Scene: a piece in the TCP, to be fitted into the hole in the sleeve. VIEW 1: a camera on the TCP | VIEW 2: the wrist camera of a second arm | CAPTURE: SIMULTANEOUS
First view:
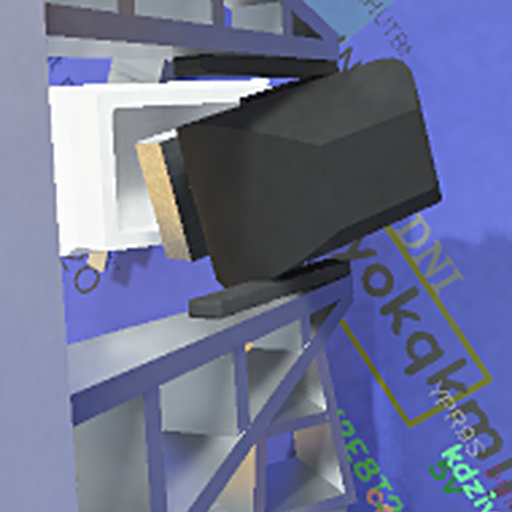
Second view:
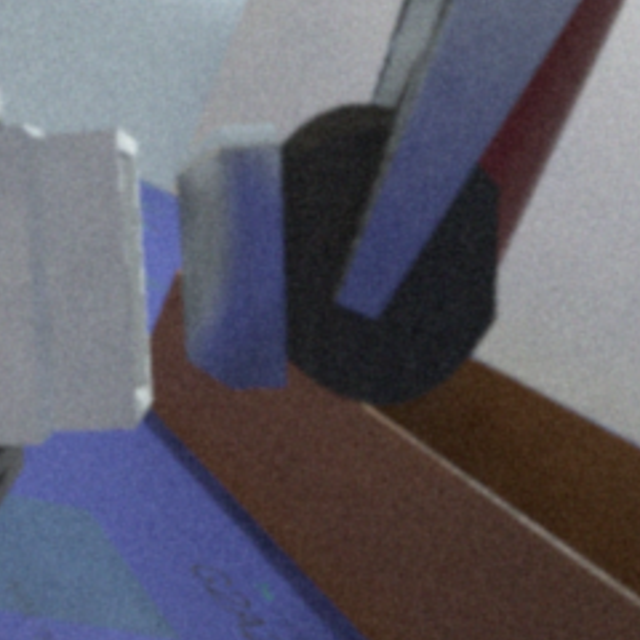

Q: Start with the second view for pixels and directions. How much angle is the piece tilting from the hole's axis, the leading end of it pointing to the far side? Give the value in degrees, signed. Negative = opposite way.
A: -1

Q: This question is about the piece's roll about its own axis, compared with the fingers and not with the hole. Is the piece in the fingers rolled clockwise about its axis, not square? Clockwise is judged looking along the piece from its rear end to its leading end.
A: no

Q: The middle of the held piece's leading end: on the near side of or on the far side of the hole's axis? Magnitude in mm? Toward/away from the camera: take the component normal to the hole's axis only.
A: near side, 0.7 mm

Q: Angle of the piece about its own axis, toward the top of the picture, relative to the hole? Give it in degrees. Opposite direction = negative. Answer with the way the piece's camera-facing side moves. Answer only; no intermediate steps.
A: -13

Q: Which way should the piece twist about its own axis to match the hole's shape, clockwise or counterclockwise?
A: clockwise

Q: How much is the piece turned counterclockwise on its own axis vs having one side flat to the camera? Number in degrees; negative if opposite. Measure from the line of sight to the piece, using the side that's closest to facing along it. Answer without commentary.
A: +15

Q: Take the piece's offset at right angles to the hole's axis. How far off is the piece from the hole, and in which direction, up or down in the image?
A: 2.1 mm up

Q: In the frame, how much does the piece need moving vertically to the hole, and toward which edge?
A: 2.1 mm, toward the bottom edge
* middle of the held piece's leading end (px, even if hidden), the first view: (219, 168)
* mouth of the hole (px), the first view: (209, 163)
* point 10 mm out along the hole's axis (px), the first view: (244, 163)
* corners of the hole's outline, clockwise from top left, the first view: (111, 107), (291, 99), (297, 213), (118, 234)
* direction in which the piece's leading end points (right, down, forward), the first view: [-0.56, 0.01, 0.83]
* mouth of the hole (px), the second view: (135, 274)
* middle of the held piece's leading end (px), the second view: (182, 256)
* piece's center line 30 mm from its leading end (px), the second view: (433, 244)
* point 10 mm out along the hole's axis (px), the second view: (213, 270)
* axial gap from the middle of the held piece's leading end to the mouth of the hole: 6.3 mm
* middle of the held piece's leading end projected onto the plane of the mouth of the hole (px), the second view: (134, 259)
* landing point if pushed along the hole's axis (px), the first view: (197, 168)

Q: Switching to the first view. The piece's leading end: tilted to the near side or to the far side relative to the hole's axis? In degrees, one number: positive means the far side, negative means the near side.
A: -1

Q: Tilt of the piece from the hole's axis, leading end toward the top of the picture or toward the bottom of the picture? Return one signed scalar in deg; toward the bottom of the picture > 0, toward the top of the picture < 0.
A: +1

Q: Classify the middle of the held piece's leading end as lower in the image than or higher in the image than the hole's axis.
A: lower

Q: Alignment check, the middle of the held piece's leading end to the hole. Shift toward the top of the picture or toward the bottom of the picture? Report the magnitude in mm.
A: up, 0.8 mm
